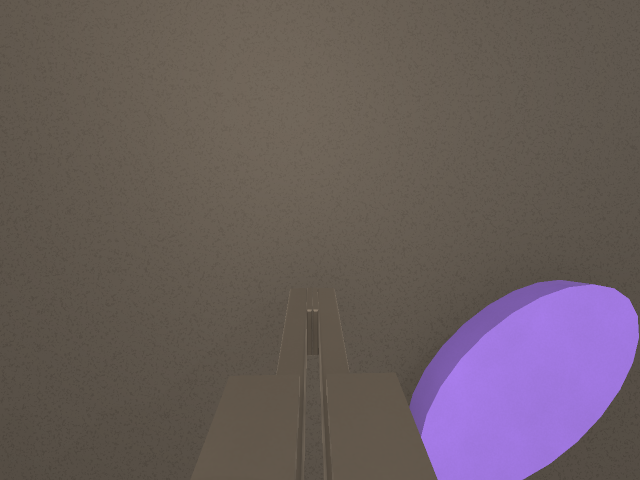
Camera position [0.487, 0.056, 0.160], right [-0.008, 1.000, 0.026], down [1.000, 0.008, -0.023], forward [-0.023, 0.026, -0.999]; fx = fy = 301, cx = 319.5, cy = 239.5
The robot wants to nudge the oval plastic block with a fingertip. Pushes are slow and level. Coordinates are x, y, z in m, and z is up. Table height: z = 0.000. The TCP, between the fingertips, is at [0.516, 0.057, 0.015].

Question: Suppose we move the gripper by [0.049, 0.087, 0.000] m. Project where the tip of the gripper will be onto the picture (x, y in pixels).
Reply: [491, 409]

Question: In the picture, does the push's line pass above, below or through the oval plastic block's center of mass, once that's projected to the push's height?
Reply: Below it

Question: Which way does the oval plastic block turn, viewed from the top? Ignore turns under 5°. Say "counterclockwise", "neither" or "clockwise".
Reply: counterclockwise
